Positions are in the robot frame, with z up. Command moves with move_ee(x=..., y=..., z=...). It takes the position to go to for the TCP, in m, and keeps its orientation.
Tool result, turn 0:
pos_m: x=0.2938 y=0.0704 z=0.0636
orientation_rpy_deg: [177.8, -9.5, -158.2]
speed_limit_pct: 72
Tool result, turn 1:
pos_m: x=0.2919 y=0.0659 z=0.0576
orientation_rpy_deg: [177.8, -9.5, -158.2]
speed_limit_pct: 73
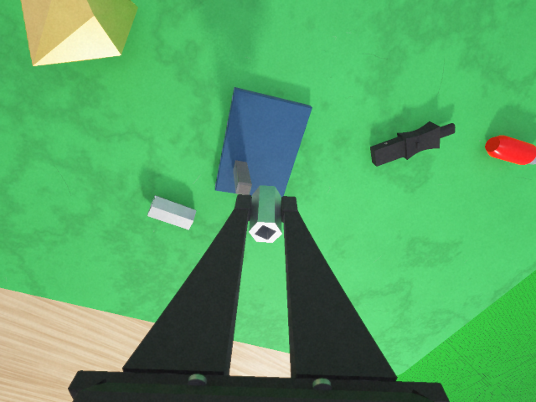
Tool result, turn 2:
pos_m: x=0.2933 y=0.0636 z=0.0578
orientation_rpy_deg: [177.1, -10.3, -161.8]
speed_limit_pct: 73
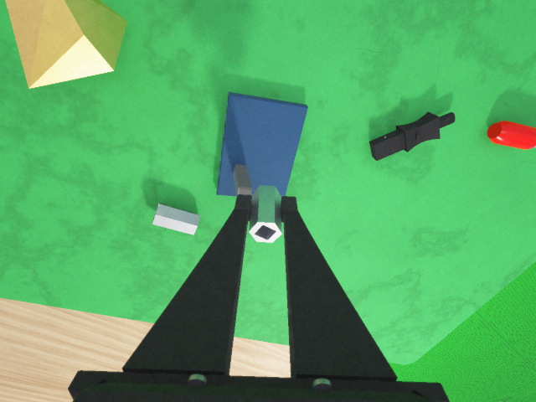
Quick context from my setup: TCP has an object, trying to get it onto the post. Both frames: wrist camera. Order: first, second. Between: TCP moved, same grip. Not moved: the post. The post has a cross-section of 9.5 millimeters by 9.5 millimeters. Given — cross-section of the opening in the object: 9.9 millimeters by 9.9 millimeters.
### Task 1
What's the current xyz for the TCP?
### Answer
x=0.2933 y=0.0636 z=0.0578
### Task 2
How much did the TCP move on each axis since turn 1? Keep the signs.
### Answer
x=0.0014 y=-0.0023 z=0.0002
